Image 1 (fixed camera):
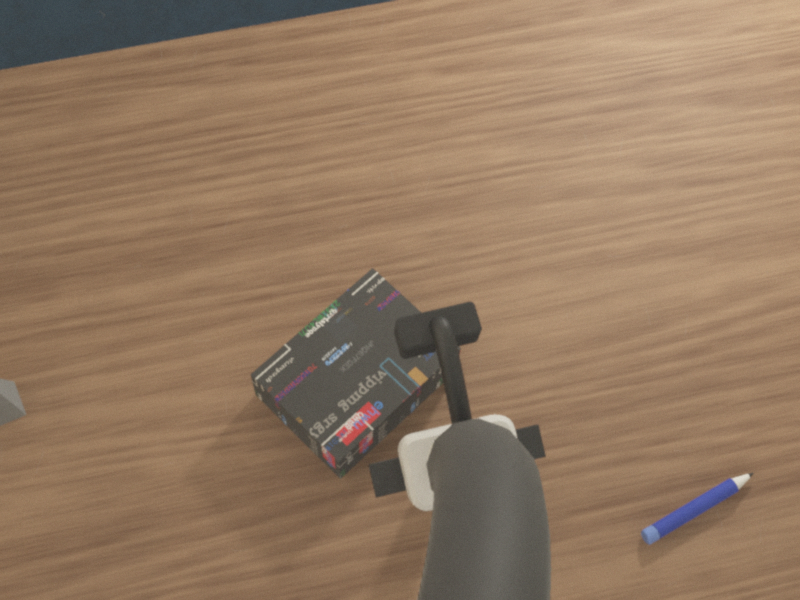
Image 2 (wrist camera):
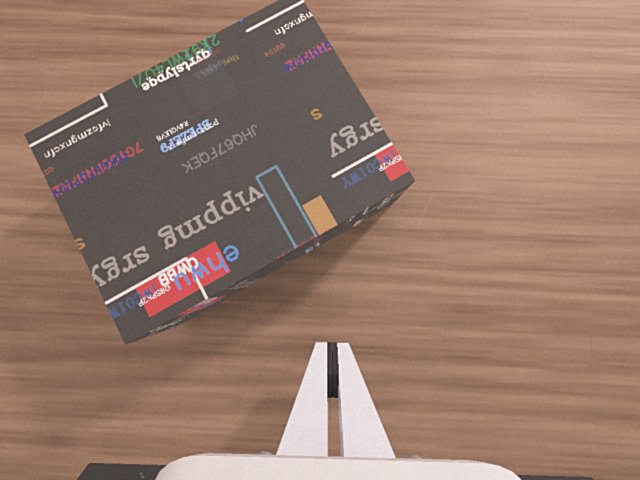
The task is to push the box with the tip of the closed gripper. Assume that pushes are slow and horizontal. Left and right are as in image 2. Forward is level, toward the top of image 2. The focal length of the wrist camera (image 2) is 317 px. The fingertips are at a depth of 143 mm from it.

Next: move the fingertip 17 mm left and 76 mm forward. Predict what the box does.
It slides, and turns counterclockwise by about 20° (seen from above).
